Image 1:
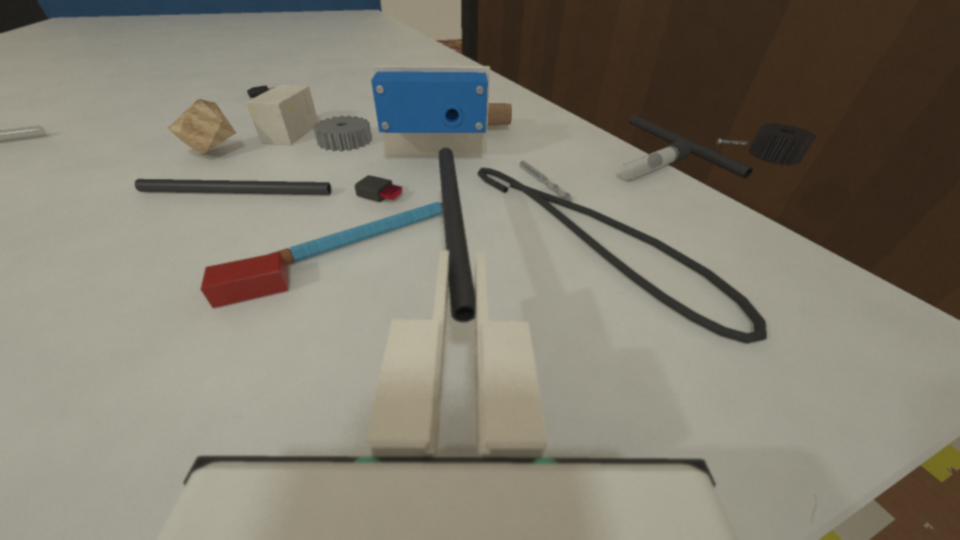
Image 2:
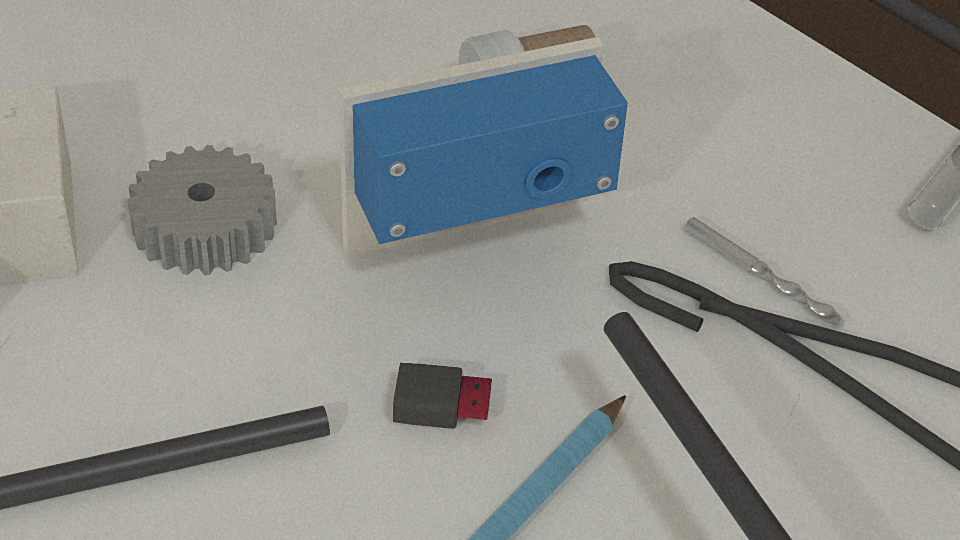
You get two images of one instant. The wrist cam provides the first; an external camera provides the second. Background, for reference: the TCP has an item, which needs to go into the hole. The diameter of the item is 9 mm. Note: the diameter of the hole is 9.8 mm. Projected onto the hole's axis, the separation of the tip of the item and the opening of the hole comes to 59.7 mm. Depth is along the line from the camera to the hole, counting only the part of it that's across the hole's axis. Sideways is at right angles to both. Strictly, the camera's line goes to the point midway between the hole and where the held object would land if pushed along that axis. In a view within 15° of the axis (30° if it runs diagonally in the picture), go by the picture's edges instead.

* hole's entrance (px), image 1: (452, 115)
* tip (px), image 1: (445, 154)
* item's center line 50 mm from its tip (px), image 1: (450, 196)
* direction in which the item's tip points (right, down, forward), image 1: [-0.11, -0.65, 0.76]
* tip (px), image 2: (617, 323)
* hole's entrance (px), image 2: (549, 179)
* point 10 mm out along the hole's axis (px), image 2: (561, 200)
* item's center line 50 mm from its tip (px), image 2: (706, 449)
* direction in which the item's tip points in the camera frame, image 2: [-0.42, -0.65, 0.64]
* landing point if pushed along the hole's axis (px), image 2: (538, 190)
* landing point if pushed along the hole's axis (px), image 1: (447, 120)
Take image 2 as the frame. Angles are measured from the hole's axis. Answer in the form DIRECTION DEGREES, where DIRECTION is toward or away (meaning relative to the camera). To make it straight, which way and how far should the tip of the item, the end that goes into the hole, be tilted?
away 2
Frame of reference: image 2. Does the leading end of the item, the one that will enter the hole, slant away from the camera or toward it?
toward
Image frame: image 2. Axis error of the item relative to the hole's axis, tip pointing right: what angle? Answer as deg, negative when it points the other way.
-4
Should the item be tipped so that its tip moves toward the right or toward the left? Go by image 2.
Its tip should move toward the right.
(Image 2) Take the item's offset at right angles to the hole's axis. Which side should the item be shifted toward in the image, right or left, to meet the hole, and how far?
Right, 4 mm
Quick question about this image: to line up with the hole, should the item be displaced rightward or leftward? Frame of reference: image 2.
It should be displaced rightward.
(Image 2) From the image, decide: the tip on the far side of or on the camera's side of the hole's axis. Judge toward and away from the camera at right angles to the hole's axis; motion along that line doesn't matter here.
far side
